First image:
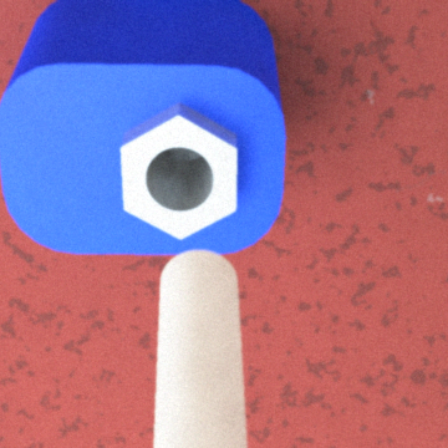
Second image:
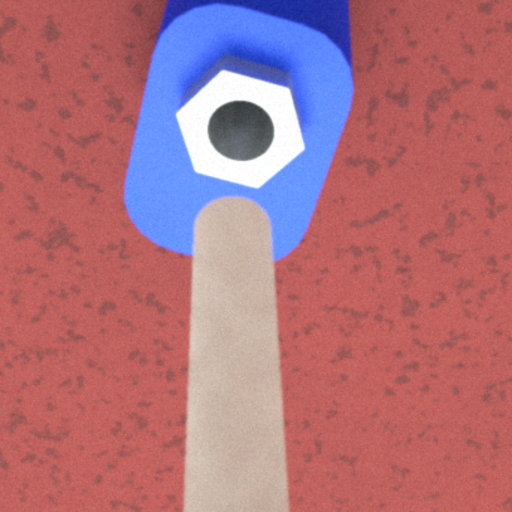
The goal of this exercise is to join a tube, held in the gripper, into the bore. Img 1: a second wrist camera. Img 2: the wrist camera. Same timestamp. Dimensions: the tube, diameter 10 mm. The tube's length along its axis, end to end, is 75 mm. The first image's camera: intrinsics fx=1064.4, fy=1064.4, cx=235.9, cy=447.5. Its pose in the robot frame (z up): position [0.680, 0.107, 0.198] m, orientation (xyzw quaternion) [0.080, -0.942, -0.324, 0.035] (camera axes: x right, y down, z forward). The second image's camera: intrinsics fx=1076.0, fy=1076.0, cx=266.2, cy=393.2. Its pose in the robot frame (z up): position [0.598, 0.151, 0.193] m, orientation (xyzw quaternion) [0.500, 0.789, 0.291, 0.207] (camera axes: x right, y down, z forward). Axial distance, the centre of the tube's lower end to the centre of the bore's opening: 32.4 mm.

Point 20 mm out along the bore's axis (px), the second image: (233, 200)
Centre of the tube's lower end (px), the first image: (199, 283)
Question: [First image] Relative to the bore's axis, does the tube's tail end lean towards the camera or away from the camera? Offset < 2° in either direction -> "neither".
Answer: Away
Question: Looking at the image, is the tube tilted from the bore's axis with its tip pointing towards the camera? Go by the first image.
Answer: Yes
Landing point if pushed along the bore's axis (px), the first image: (202, 178)
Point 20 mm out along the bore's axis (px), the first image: (175, 240)
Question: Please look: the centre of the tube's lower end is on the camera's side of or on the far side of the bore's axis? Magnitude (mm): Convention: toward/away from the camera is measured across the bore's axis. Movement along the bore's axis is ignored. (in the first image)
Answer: Camera's side, 0.4 mm
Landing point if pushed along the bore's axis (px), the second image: (245, 111)
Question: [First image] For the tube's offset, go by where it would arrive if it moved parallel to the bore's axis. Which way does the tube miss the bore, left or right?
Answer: right
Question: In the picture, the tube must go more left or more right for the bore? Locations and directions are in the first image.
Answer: More left
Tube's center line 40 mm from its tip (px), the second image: (235, 447)
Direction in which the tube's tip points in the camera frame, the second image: [-0.03, -0.67, 0.75]
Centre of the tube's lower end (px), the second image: (232, 229)
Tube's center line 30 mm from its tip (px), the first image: (200, 434)
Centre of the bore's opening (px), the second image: (240, 131)
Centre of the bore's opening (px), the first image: (179, 179)
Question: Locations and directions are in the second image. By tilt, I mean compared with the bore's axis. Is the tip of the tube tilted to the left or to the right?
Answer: The tip is tilted to the left.
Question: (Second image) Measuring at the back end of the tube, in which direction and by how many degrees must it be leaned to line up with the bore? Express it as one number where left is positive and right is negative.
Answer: +4°
